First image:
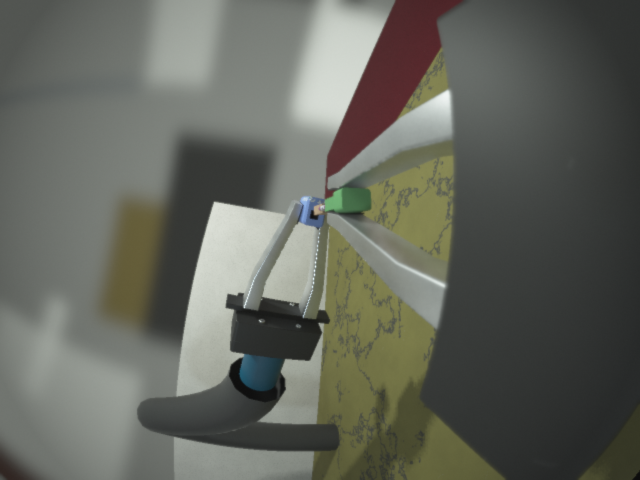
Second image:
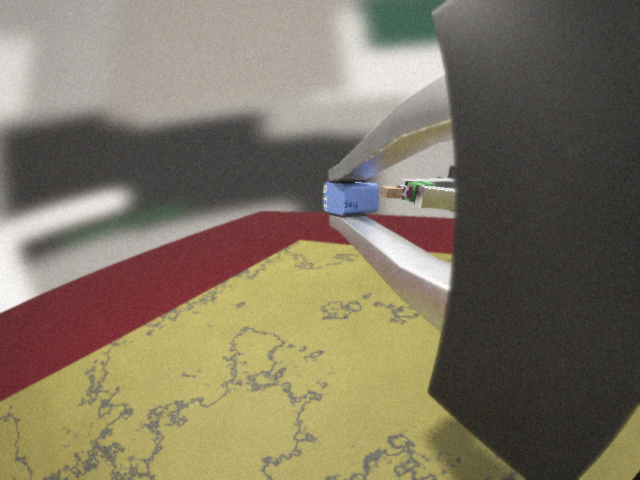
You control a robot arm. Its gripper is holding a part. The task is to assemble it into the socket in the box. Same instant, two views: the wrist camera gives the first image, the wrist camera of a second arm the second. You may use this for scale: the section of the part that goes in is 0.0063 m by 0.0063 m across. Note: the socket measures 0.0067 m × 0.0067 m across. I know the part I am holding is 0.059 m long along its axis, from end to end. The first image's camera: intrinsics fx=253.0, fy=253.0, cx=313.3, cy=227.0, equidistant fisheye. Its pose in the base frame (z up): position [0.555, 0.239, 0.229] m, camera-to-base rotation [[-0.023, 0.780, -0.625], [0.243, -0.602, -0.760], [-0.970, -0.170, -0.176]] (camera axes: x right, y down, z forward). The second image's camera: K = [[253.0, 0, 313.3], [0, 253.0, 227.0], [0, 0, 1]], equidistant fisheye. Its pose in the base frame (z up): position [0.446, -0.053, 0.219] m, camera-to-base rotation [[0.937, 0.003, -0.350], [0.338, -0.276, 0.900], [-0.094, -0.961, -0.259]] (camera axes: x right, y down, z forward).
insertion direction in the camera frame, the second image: [-0.90, 0.09, -0.44]

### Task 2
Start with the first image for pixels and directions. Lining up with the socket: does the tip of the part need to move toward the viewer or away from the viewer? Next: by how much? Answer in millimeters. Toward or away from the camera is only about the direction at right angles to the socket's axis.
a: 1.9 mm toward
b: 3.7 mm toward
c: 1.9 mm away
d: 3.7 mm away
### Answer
c
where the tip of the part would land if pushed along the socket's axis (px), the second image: (367, 192)
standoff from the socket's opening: 13.6 mm
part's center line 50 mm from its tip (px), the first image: (349, 201)
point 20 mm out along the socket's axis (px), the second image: (394, 195)
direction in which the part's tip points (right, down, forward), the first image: [-0.31, 0.04, 0.95]
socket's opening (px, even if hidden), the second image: (371, 195)

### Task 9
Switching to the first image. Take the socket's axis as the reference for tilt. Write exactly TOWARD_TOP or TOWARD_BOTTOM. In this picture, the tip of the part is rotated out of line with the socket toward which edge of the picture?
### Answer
TOWARD_BOTTOM

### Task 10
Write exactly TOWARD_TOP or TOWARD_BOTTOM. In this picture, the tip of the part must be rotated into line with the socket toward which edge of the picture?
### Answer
TOWARD_TOP

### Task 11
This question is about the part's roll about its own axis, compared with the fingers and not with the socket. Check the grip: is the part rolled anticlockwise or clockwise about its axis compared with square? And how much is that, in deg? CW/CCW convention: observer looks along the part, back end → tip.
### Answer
Unclear from this view: probably between 5.0 deg clockwise and 24.0 deg anticlockwise. I'd look again from closer, or from another side.
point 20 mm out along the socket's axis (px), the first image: (322, 217)

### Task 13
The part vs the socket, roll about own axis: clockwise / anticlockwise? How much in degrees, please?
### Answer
Hard to tell from this view: somewhere between 4.0 deg clockwise and 25.0 deg anticlockwise. A closer look or another angle would help.

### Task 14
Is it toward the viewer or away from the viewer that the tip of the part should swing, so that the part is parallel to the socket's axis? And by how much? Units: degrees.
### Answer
away, 0.9 deg
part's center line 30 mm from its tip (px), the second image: (408, 192)
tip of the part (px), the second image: (383, 192)
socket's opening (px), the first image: (314, 215)
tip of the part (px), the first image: (318, 210)
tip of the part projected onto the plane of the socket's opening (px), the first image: (313, 209)

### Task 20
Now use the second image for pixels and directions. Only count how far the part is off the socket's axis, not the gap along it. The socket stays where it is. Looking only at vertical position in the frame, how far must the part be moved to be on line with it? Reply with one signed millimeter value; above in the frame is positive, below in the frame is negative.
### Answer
-2.1 mm
